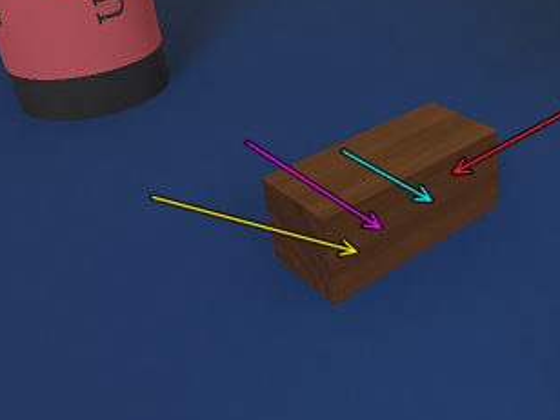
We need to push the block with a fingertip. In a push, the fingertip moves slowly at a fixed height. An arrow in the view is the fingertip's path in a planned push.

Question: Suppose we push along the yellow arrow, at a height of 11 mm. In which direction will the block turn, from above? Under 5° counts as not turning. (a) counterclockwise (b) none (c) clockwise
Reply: a
